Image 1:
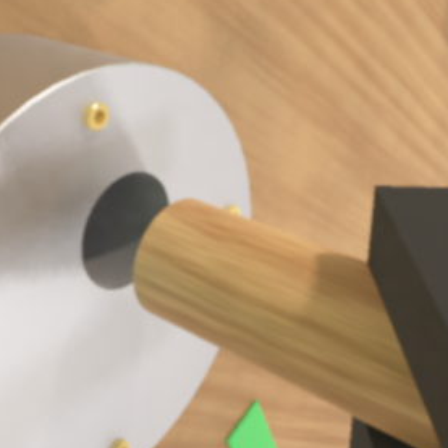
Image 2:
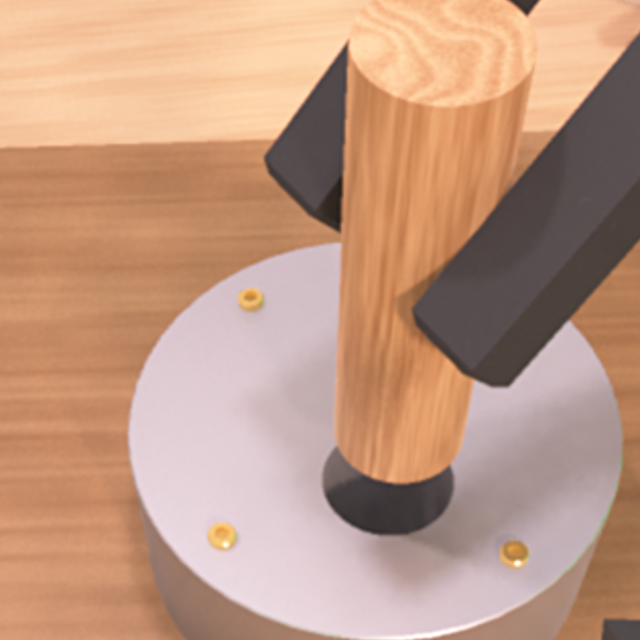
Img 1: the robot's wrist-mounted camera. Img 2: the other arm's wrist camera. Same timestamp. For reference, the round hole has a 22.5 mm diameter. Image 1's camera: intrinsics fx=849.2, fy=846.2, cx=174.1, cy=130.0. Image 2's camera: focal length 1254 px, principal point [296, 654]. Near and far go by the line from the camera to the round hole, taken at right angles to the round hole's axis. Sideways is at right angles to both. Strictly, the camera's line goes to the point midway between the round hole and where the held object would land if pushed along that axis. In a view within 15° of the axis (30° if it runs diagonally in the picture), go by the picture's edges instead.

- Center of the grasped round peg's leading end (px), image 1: [176, 256]
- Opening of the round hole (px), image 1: [127, 231]
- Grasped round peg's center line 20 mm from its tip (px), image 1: [271, 297]
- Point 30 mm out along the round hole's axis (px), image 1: [260, 288]
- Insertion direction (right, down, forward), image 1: [-0.74, -0.23, 0.64]
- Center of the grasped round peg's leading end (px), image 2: [398, 429]
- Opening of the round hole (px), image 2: [387, 480]
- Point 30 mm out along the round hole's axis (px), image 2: [400, 363]
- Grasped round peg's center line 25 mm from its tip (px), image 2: [411, 321]
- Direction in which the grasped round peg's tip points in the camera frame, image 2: [0.00, 0.46, 0.89]
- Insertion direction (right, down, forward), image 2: [0.00, 0.46, 0.89]
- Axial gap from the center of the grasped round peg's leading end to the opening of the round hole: 1.30 cm
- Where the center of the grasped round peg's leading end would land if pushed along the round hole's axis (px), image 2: [393, 476]
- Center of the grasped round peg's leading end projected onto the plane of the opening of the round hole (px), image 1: [122, 233]
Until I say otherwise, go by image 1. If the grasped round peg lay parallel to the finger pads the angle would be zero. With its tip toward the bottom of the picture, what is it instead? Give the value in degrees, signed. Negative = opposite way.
0
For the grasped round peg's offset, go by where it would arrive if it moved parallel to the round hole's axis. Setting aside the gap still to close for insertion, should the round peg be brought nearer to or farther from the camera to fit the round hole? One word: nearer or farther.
farther
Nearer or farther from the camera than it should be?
nearer
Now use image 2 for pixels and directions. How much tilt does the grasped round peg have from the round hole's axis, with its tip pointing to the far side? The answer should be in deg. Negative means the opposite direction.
0
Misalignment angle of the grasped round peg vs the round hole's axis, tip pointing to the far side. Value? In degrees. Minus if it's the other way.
0
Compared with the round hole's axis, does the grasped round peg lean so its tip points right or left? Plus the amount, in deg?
0°
